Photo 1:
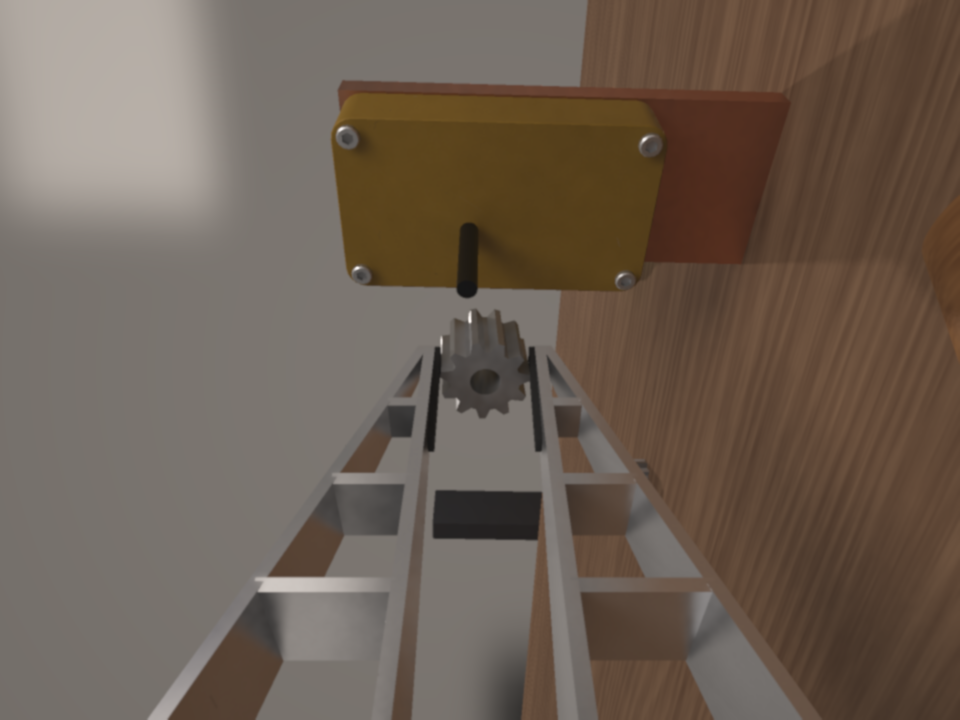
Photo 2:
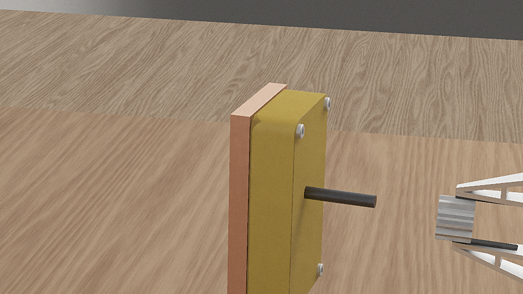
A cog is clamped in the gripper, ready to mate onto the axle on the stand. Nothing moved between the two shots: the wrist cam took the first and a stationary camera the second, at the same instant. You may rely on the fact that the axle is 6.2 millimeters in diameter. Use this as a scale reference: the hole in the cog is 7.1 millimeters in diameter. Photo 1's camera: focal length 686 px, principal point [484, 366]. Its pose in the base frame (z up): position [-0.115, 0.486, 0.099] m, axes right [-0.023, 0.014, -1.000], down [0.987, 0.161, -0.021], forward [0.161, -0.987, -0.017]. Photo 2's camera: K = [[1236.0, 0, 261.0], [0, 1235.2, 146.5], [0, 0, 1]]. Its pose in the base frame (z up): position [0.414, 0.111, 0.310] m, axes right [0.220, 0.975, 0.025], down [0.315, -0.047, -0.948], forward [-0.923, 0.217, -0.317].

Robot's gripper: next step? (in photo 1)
Swing the cog's back end 2° to the left and 8° away from the viewer, pivoting on its leading end. Move the cog 4.4 mm to the left and 3.0 mm away from the viewer. Then push it straight on.
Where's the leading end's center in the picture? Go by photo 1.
[482, 344]
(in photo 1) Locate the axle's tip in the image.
[466, 289]
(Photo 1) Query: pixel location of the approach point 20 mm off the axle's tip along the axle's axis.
[465, 331]
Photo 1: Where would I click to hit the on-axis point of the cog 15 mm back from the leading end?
[485, 377]
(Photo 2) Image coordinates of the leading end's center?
[437, 216]
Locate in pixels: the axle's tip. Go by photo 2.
[375, 201]
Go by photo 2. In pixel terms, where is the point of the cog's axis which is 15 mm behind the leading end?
[469, 220]
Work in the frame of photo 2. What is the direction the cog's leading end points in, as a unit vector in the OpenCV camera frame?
[-0.98, -0.12, 0.15]
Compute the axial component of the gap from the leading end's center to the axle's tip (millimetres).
29.3 mm
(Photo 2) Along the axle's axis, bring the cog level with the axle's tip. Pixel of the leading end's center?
[376, 208]
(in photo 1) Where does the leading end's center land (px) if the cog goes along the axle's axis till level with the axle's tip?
[482, 281]
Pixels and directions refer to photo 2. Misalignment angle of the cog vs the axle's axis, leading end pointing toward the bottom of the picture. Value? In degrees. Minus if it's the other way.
1
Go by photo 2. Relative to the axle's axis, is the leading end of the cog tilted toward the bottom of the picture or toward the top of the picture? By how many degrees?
Down, 1°
